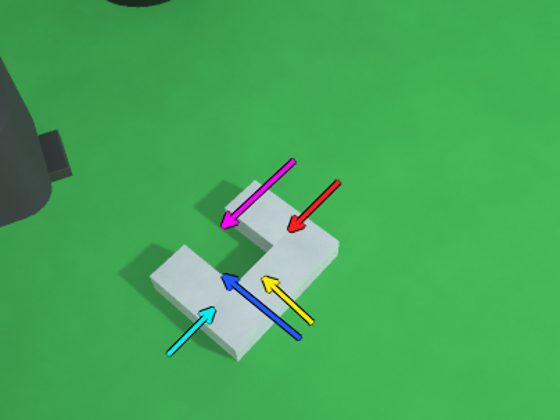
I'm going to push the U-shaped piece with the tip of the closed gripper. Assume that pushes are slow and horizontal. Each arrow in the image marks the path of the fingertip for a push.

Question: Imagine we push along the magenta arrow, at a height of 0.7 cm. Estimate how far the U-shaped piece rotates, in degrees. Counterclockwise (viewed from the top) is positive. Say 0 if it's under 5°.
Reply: 25
